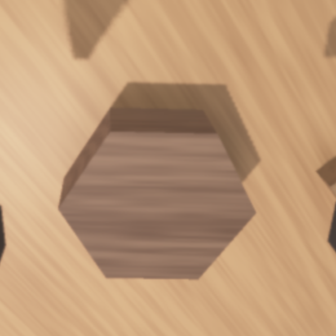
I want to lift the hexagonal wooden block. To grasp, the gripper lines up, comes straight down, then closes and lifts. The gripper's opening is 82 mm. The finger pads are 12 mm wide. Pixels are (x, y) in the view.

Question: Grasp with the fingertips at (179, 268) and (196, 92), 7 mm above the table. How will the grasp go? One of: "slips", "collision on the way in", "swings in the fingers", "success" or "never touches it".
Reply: success
